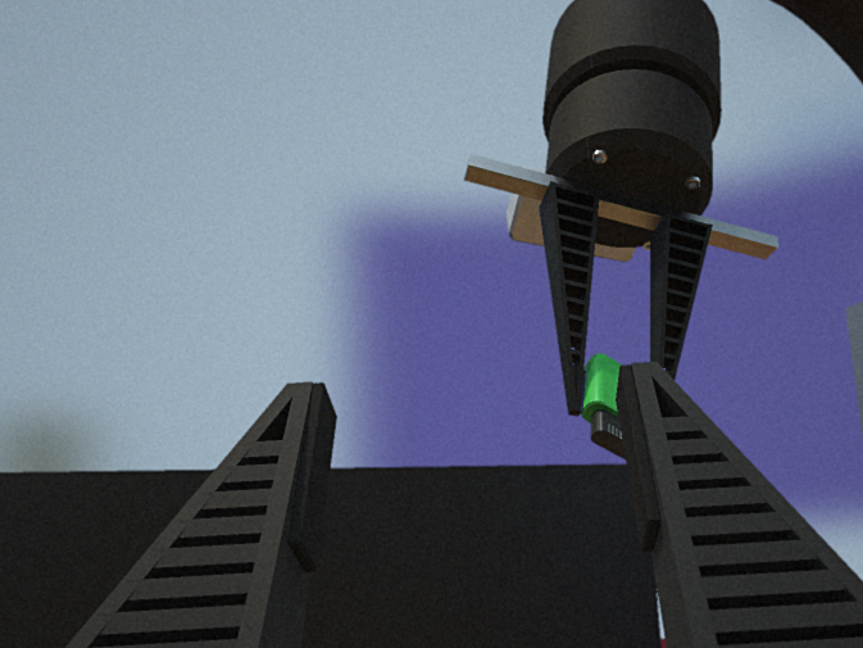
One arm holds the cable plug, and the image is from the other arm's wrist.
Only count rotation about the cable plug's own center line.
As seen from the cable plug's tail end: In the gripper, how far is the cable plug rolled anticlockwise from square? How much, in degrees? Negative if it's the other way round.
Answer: 17
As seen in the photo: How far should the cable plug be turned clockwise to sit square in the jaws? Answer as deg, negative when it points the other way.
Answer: -17
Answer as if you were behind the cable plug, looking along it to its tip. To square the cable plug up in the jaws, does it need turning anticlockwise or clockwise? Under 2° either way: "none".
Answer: clockwise
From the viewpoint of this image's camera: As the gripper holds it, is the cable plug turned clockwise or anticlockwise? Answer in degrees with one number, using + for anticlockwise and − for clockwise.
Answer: -17
